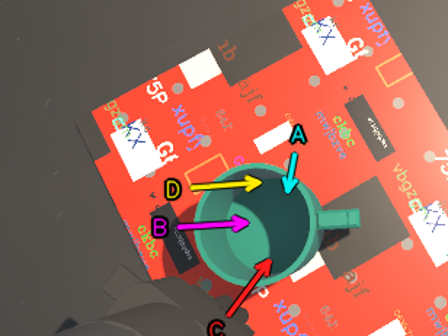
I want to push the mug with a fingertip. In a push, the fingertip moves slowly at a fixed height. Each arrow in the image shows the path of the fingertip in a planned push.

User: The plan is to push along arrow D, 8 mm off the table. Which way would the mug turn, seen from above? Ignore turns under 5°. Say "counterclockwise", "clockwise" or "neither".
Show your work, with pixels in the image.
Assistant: The push goes from (192, 187) to (258, 182).
In the image, it goes mostly right.
The center of mass is at (274, 224). Projected to the push's height, it's at (280, 224).
The push's line passes above the center of mass.
Pushing right, above the center of mass, turns it clockwise.
Answer: clockwise
